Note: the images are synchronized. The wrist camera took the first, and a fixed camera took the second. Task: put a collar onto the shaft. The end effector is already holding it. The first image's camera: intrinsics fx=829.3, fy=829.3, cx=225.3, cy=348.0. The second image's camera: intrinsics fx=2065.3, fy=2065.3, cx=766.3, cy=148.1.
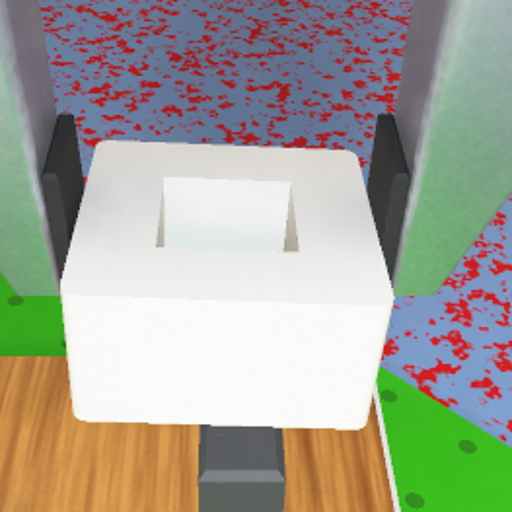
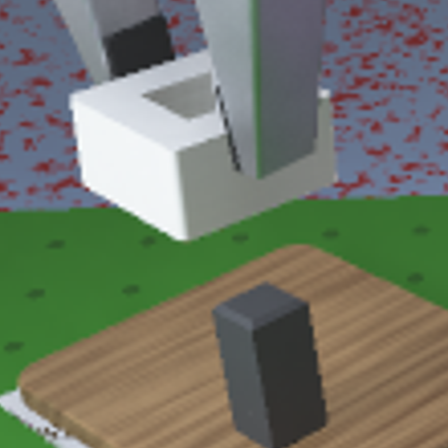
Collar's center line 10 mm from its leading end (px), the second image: (205, 137)
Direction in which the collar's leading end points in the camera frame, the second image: [-0.01, 0.90, 0.44]
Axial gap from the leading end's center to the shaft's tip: 0.0275 m

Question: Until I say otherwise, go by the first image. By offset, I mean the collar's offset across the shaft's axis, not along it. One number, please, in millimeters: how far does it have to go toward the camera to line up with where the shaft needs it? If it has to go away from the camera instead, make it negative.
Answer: -4.1 mm

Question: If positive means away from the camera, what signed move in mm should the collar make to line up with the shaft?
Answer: +4.1 mm
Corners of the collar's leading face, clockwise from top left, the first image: (104, 254), (337, 263), (368, 431), (71, 422)
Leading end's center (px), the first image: (221, 332)
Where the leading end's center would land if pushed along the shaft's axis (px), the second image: (233, 304)

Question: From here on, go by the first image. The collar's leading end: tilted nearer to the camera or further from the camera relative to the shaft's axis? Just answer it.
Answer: Nearer

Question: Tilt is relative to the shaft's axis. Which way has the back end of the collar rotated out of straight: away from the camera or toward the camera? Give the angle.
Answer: Away from the camera, 2°
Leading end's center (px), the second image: (210, 182)
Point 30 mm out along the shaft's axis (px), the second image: (235, 168)
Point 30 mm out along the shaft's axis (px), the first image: (244, 300)
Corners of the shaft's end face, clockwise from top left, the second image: (219, 303), (266, 281), (298, 298), (252, 320)
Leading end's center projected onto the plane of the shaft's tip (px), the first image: (221, 461)
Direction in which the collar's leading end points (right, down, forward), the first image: [-0.05, 0.76, 0.64]
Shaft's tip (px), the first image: (241, 442)

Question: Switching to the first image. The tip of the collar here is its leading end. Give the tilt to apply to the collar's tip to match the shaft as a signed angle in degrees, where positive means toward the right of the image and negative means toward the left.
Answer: +3°

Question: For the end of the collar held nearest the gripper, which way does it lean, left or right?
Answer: right
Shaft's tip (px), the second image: (259, 300)
